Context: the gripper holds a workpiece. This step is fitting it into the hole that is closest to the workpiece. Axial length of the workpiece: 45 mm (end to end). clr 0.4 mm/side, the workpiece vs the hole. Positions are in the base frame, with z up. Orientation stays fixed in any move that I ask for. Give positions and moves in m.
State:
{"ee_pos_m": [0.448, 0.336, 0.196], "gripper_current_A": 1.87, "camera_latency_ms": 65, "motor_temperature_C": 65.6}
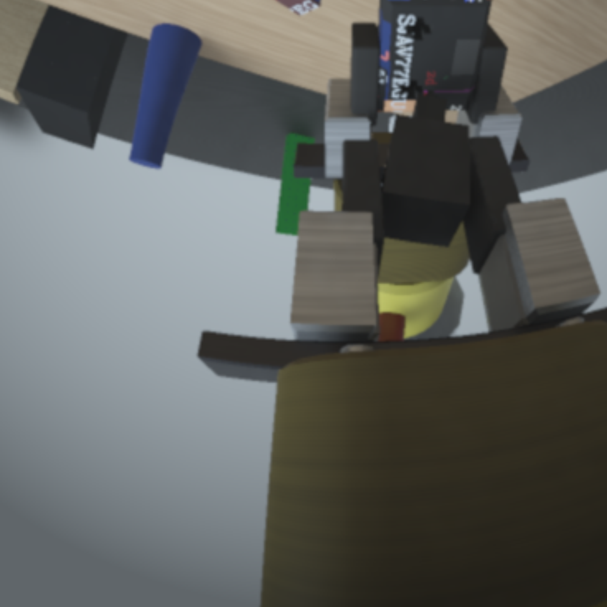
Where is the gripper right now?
[0.448, 0.336, 0.196]
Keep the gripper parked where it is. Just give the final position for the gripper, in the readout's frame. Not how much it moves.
[0.448, 0.336, 0.196]
